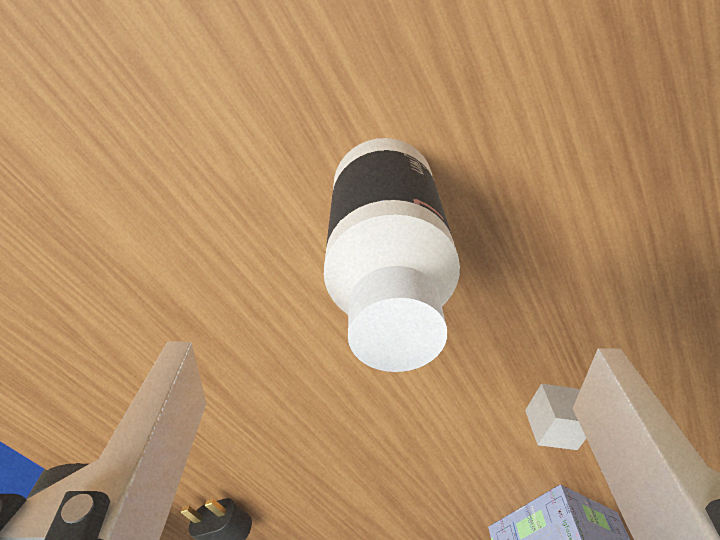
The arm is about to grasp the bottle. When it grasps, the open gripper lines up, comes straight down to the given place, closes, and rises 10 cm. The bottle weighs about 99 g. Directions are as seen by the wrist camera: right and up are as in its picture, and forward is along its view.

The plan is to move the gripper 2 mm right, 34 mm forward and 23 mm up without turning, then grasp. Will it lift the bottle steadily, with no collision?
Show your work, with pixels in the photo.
Open fingertips: (243, 280) and (541, 285)
Their height above the table: 77 mm
Way in: clear.
The fingers overlap it by 24 mm from their tips.
Width at the pads: 37 mm
Once gripped, the pads press on it about 35° from head-on.
Weight: about 99 g
Center of mass: (387, 234), 1 mm horizontally from the middle of where it's gripped
The pads can hold that.
Answer: Yes
